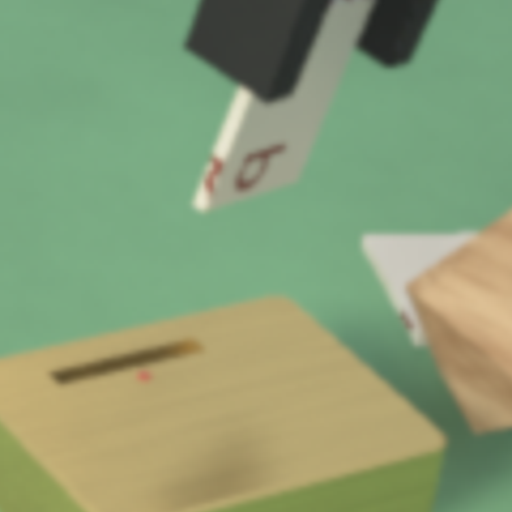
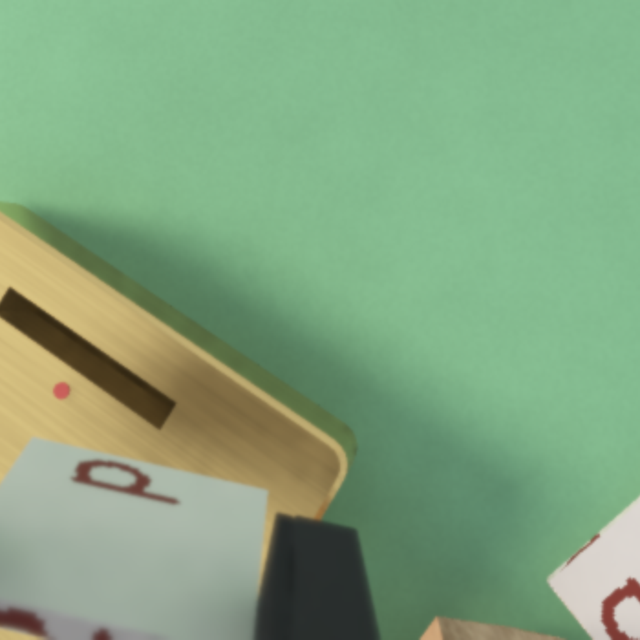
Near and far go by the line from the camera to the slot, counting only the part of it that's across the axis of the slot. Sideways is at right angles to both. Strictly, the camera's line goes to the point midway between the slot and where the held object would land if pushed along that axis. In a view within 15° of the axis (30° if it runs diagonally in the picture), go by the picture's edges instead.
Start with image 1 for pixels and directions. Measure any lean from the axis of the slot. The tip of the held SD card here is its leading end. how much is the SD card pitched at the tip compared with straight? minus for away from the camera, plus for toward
+2°

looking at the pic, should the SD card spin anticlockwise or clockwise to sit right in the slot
clockwise

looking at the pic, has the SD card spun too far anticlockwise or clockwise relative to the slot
anticlockwise

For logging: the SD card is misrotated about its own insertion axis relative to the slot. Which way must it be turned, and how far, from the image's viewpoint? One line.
clockwise 19 degrees

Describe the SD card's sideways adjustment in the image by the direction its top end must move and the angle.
Left, 13°

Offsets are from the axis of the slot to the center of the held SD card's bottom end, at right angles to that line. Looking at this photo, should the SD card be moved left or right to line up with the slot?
It should be moved left.

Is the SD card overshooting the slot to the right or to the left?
right

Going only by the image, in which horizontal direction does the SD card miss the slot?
Rightward

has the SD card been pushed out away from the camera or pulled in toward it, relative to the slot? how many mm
pushed out away from the camera, 10.3 mm

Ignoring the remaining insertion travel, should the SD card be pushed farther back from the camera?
No.

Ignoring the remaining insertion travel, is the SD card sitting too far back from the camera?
Yes.
